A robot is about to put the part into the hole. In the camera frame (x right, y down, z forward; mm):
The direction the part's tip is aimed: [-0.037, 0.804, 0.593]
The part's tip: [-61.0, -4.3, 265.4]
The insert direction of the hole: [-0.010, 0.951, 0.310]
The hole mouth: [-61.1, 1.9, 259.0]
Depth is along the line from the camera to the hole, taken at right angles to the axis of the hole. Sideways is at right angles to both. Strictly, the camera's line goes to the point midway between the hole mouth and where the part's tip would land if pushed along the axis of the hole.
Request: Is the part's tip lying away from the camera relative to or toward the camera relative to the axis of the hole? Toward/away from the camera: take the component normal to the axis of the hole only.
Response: away

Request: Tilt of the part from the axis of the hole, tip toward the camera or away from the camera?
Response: away

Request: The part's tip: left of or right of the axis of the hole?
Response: right

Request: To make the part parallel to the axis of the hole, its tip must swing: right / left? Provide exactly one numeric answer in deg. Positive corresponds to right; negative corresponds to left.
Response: -3
